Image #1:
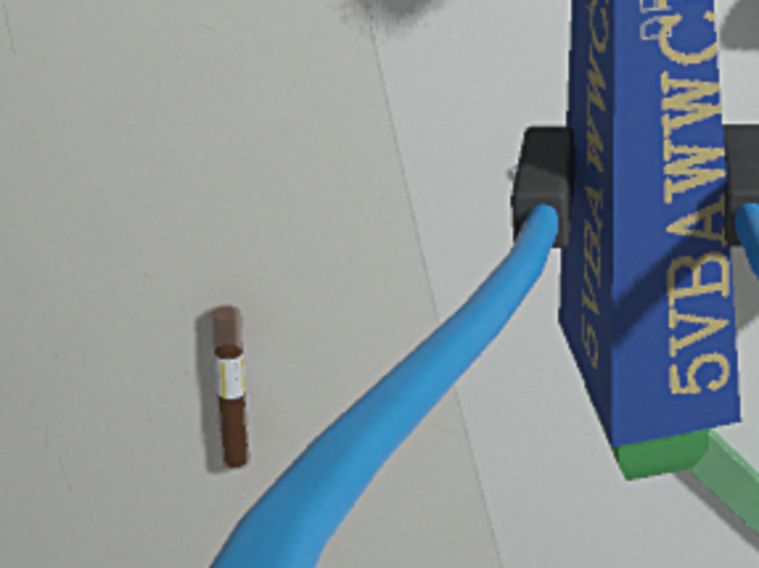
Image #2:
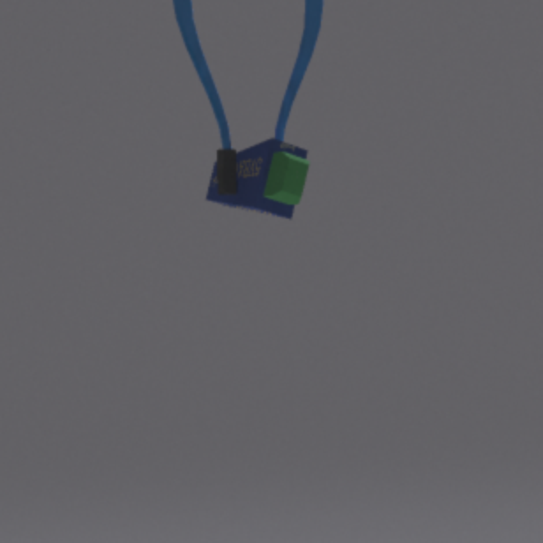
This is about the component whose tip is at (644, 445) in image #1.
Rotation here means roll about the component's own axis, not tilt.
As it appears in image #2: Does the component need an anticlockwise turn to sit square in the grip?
yes
